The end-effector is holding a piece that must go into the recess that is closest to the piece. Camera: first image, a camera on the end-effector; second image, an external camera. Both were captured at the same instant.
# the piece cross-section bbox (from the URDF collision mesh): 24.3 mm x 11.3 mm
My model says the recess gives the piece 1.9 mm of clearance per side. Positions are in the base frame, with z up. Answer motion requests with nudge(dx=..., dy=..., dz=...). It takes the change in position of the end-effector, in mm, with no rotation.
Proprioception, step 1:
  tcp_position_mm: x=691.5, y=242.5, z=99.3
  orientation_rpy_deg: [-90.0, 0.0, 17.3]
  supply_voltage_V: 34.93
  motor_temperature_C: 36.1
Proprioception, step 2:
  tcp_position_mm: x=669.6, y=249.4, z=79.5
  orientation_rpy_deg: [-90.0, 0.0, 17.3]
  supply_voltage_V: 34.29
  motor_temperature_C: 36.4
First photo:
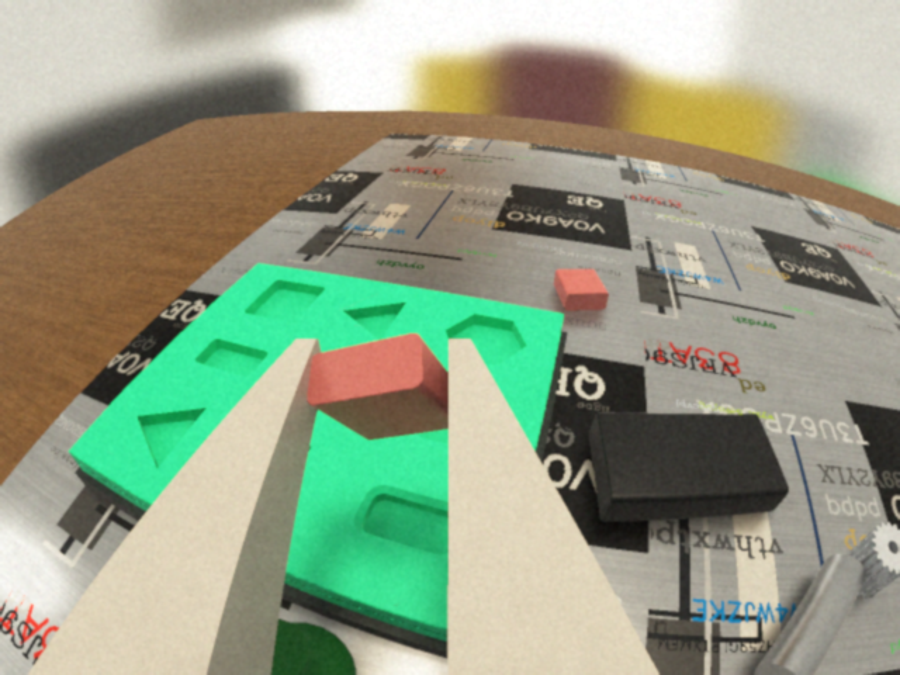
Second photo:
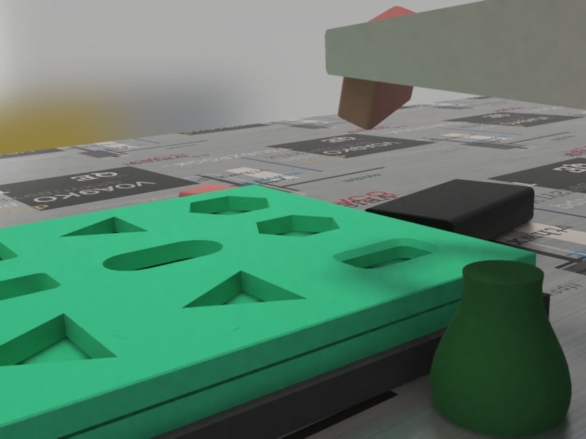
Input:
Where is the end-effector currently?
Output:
x=669.6, y=249.4, z=79.5
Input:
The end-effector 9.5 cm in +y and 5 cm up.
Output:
nudge(dx=0.0, dy=95.0, dz=50.0)
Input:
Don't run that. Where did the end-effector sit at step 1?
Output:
x=691.5, y=242.5, z=99.3
